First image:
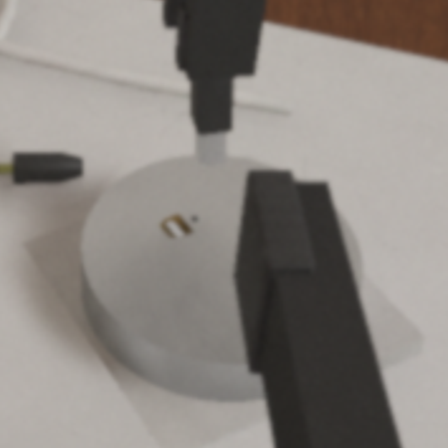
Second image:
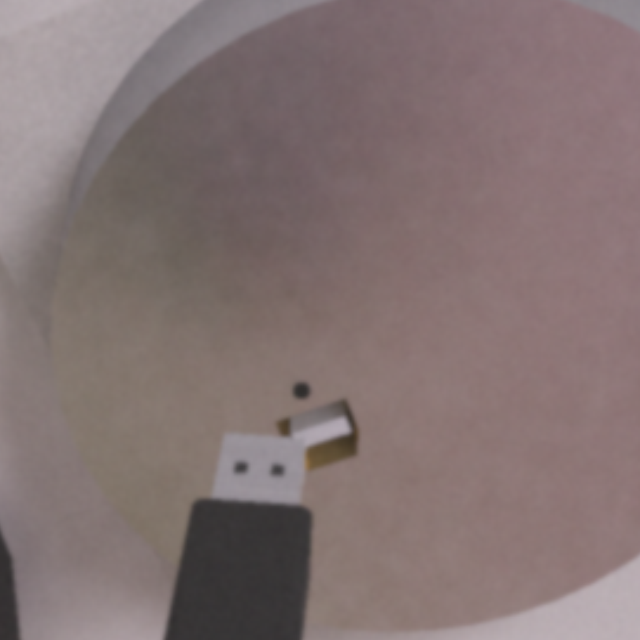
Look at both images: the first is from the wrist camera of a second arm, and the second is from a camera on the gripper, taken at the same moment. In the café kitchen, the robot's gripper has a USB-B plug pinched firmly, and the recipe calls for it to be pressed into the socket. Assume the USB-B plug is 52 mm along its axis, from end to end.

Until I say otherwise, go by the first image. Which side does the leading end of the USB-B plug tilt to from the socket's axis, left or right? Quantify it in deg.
5 degrees right

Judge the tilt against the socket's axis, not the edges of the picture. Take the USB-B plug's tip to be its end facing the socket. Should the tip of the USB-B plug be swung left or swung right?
It should be swung left.

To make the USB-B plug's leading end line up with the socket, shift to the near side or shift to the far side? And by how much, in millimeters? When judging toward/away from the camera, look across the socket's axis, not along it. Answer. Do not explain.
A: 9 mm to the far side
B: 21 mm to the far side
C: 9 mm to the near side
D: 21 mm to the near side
C

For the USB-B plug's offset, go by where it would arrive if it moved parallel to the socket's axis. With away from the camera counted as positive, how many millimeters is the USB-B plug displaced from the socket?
9 mm

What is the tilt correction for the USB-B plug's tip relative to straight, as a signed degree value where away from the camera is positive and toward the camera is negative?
+6°

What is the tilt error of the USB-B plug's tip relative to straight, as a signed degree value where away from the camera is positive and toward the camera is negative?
-6°

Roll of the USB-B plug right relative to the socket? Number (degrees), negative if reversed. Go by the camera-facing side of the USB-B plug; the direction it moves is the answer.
-21

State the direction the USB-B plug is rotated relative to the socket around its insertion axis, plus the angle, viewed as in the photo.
clockwise, 21°
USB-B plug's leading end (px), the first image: x=209, y=157
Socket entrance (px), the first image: x=175, y=227
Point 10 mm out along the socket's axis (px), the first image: x=177, y=202
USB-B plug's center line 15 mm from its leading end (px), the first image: x=210, y=114
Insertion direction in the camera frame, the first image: [-0.01, 0.75, 0.67]
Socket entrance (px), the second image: x=321, y=437
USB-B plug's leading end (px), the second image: x=264, y=463
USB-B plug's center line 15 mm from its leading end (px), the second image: x=248, y=560
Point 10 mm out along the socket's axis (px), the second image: x=326, y=488
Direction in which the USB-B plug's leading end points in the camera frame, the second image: [0.12, -0.66, 0.75]
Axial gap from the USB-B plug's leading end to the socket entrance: 20 mm
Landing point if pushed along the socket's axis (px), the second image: x=260, y=361
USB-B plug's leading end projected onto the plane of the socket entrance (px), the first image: x=203, y=207

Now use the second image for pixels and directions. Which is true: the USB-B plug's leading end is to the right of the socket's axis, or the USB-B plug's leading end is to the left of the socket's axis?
Left

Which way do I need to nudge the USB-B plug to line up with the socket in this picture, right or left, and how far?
Right, 6 mm
